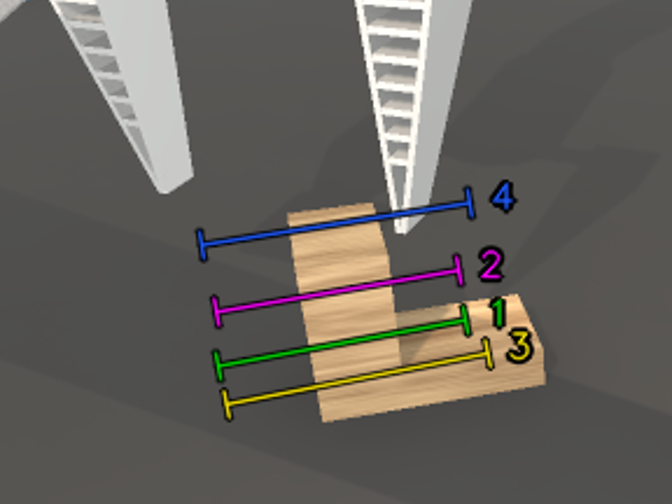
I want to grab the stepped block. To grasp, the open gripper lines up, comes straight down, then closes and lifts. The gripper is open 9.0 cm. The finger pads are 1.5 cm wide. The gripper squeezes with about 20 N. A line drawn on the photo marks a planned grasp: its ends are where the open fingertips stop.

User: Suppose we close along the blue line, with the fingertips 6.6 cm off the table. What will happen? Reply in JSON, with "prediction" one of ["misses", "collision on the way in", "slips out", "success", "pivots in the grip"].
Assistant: {"prediction": "misses"}
